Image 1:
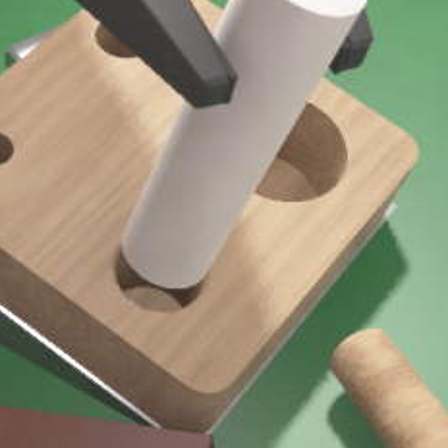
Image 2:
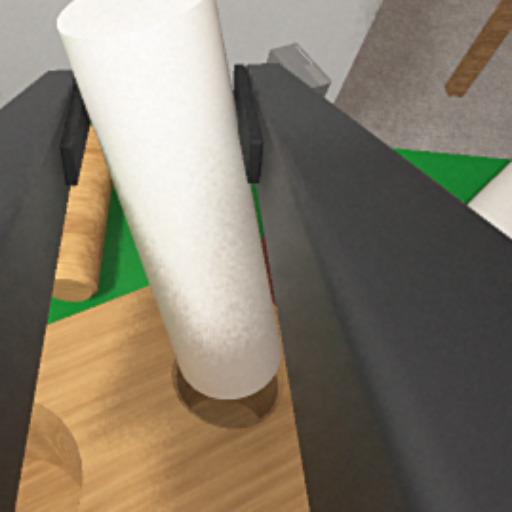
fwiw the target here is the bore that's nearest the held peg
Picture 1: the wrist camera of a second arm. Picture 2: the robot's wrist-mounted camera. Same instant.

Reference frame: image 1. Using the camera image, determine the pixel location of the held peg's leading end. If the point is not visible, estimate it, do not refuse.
[165, 251]
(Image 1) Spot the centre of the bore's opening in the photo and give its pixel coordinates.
[160, 270]
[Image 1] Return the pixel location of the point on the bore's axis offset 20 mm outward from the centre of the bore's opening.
[169, 238]
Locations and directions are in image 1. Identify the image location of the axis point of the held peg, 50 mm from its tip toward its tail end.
[219, 149]
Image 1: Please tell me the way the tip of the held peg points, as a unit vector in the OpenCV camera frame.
[-0.33, 0.52, 0.79]
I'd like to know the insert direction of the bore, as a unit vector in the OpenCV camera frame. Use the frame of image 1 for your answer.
[-0.16, 0.44, 0.88]
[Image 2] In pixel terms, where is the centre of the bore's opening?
[226, 375]
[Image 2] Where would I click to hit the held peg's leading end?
[228, 351]
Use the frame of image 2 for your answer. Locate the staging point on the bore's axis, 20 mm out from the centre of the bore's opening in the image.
[229, 334]
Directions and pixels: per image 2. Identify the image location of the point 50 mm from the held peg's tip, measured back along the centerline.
[196, 233]
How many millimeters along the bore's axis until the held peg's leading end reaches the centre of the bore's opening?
12.2 mm
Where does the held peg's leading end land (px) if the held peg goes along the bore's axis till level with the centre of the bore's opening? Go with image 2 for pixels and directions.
[226, 375]
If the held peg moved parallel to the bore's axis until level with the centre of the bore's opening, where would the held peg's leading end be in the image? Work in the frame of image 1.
[160, 270]
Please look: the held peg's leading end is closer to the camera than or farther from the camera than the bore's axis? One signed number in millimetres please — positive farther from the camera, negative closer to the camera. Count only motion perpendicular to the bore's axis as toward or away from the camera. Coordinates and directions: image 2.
0.0
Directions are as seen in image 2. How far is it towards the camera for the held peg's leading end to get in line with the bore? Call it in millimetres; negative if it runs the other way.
0.0
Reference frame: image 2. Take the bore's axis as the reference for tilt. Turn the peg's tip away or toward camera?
toward
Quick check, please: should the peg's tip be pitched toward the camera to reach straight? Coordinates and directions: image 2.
Yes
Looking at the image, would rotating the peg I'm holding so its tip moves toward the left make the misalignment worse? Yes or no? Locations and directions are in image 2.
No
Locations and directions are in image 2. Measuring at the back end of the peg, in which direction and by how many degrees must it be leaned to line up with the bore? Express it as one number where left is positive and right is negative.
-11°
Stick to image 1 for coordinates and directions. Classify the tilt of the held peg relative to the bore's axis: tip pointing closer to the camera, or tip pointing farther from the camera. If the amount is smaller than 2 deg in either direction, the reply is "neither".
closer
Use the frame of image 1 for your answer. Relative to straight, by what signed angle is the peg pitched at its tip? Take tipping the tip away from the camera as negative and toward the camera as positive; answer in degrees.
+8°
